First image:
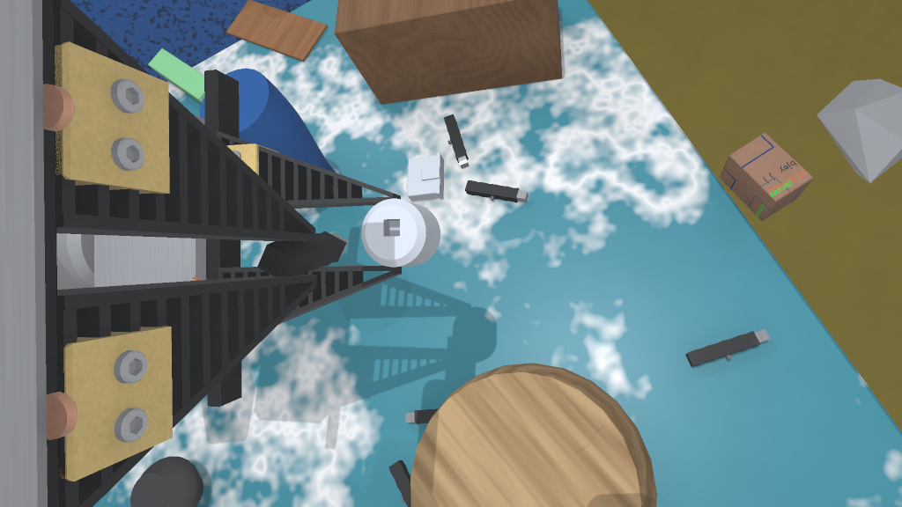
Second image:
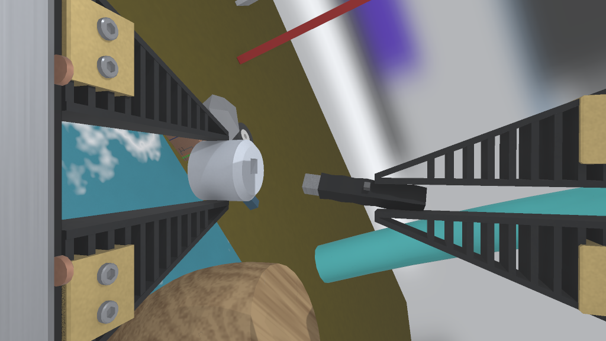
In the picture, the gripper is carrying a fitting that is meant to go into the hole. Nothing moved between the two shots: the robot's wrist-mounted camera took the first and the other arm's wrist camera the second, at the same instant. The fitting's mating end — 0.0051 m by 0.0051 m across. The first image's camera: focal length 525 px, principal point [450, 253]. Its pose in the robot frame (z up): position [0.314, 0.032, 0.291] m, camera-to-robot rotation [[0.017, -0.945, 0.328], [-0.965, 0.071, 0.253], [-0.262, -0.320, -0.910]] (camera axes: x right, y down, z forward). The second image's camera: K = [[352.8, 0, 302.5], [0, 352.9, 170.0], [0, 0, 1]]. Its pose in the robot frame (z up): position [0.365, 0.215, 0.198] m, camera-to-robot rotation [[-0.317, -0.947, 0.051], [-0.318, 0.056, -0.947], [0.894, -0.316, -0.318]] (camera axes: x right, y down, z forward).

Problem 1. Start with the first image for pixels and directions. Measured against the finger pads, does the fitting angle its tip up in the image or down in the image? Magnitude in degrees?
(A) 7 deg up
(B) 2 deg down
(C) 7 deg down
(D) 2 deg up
A

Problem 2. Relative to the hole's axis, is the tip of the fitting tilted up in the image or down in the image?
Up

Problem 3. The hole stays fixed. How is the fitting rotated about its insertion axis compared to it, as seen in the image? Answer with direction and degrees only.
clockwise 29 degrees

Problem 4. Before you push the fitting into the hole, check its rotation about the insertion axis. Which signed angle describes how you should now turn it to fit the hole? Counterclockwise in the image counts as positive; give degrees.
+29°

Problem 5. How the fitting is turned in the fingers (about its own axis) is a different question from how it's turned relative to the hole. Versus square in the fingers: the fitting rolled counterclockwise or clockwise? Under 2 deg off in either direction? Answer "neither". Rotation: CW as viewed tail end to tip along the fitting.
Clockwise

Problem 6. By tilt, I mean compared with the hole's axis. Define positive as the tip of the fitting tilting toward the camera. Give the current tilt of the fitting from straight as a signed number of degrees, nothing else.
-5

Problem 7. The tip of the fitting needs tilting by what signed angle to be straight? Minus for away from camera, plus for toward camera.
+5°

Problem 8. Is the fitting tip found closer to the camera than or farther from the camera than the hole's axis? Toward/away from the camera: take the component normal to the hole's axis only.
Farther

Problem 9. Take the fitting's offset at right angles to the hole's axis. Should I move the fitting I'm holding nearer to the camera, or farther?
I should move it nearer.
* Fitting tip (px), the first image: [338, 244]
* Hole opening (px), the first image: [391, 227]
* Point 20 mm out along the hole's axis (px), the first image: [367, 224]
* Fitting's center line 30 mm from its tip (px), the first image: [291, 257]
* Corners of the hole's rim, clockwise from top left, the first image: [383, 219], [399, 218], [399, 236], [383, 236]
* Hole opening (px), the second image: [254, 166]
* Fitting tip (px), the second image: [304, 183]
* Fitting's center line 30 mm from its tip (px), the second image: [396, 196]
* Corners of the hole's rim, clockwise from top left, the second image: [250, 158], [257, 158], [257, 173], [250, 173]
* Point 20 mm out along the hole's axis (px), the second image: [304, 166]
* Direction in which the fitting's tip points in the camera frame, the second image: [-0.96, -0.13, 0.23]
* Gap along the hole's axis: 0.0226 m
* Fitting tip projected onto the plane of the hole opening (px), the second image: [243, 182]
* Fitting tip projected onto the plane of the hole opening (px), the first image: [368, 246]

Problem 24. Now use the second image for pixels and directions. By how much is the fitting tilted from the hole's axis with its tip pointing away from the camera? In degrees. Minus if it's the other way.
-4

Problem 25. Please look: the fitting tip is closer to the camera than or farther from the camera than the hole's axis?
Closer

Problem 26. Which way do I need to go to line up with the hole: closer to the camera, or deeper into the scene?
Deeper into the scene.
